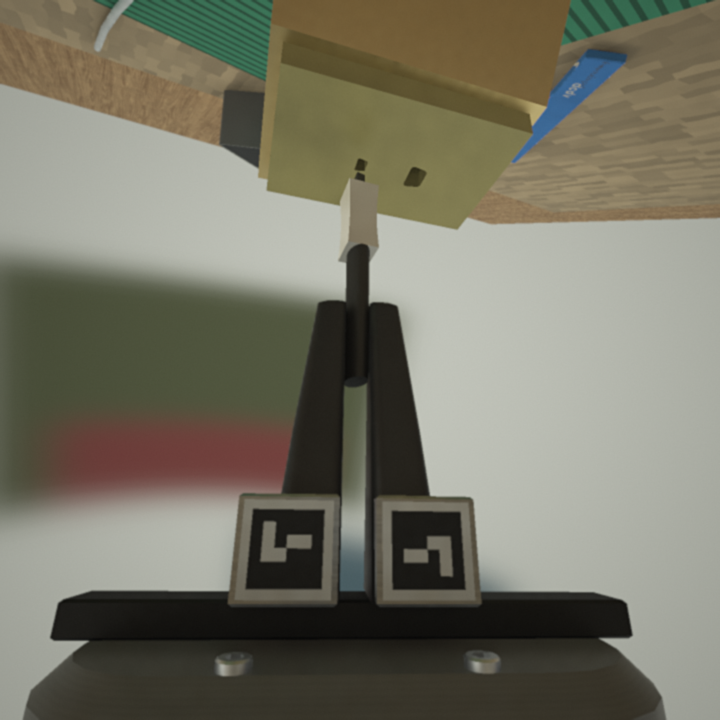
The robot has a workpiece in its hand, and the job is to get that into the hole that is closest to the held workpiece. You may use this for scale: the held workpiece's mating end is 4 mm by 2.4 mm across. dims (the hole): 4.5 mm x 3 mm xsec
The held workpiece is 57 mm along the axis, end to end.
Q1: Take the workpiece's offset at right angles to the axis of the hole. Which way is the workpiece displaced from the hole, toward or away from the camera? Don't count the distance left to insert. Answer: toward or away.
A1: toward
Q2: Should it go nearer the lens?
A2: No
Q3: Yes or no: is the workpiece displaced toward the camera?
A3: Yes
